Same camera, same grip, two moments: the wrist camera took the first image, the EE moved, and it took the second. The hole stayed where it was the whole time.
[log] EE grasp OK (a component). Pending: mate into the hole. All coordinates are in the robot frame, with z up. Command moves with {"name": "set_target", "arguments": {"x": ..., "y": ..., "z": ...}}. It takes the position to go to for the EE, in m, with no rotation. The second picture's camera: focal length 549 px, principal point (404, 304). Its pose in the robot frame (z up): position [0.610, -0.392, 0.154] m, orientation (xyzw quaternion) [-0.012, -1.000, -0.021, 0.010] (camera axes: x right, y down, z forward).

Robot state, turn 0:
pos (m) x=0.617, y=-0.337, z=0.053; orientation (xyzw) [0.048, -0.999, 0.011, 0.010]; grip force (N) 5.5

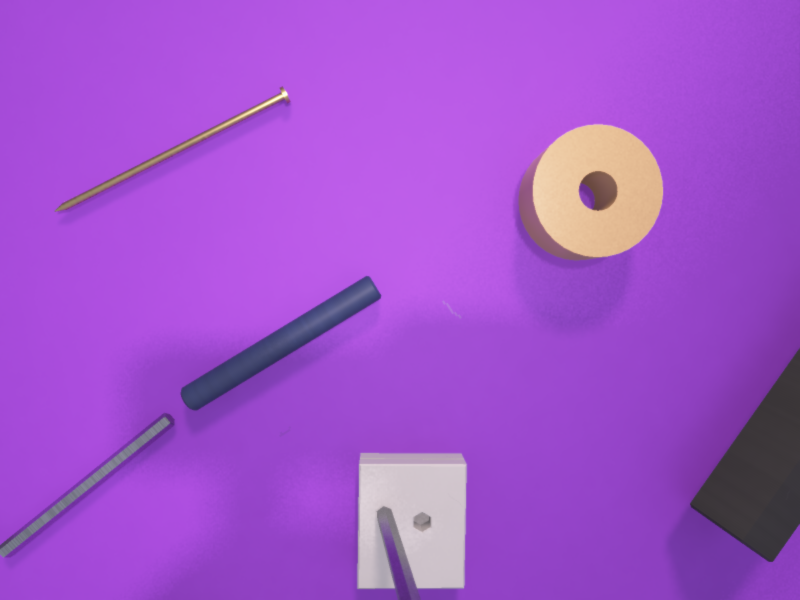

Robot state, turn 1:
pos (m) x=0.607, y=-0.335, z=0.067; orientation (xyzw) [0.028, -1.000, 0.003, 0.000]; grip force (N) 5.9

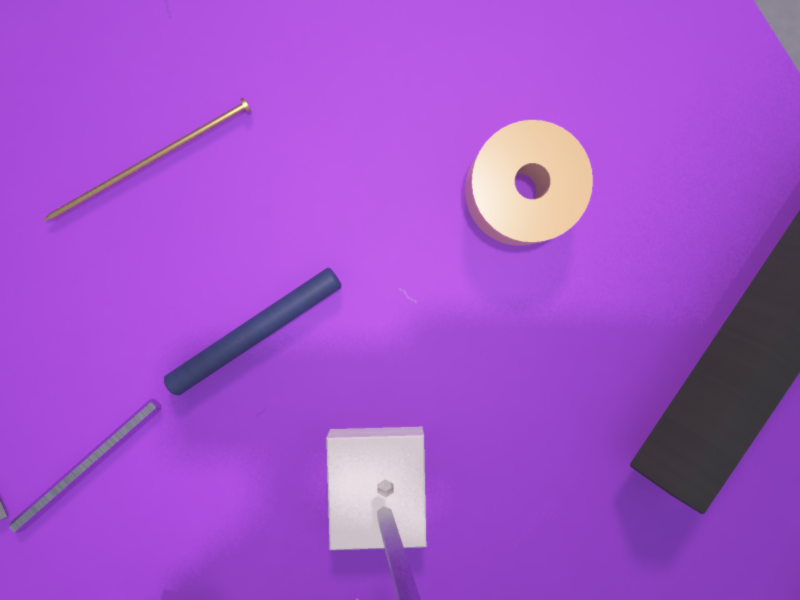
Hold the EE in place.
{"name": "set_target", "arguments": {"x": 0.607, "y": -0.335, "z": 0.067}}

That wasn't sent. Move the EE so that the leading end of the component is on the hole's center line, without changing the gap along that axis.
{"name": "set_target", "arguments": {"x": 0.607, "y": -0.335, "z": 0.067}}

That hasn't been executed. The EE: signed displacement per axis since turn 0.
x=-0.010, y=0.002, z=0.014
